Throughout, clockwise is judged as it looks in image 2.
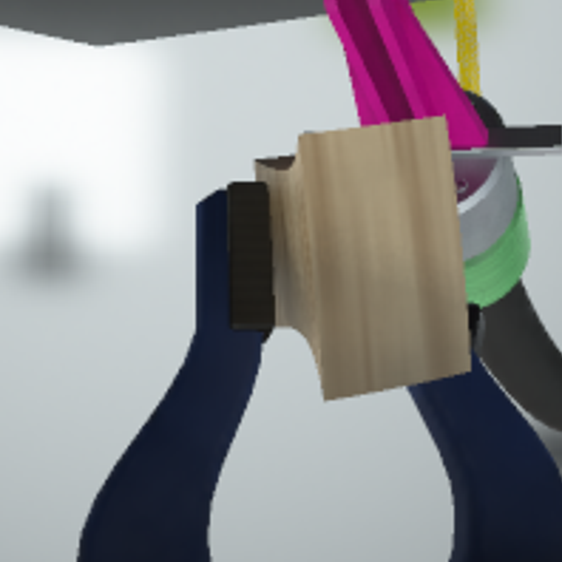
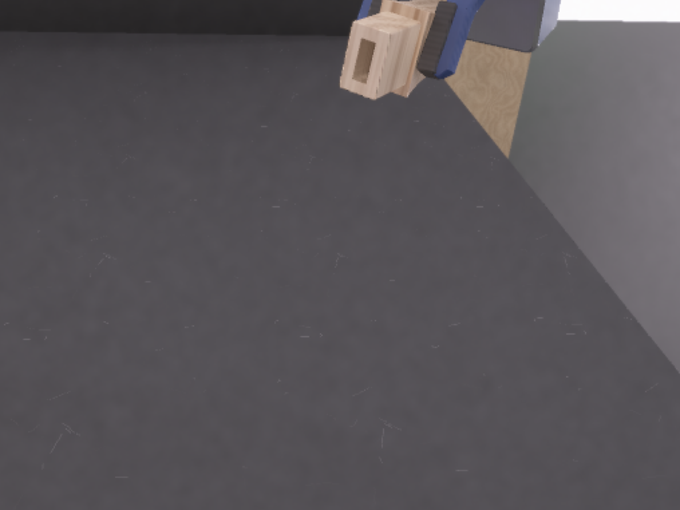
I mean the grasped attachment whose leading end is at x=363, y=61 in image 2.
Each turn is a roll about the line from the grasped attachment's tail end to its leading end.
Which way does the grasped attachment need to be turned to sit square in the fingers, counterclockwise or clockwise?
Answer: Counterclockwise
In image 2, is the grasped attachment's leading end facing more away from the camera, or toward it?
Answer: Toward
